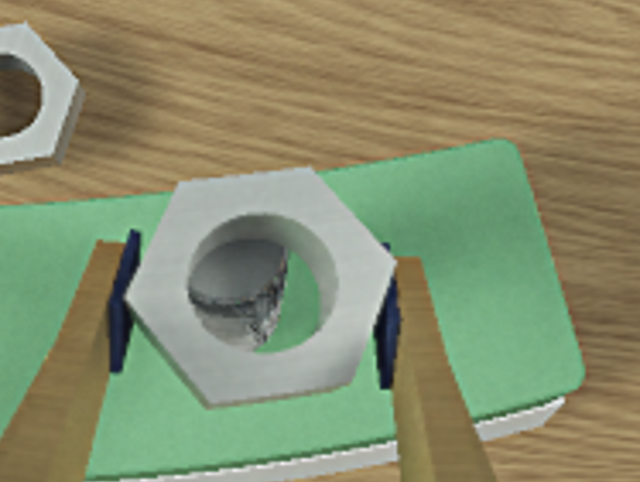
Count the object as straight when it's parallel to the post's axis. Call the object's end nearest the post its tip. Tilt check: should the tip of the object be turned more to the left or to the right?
right
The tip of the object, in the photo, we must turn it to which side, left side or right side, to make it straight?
right
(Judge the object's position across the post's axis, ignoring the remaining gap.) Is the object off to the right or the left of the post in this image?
The right
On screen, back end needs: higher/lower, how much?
Higher, 3.8°
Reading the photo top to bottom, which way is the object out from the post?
Toward the bottom
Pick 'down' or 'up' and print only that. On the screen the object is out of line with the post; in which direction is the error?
down
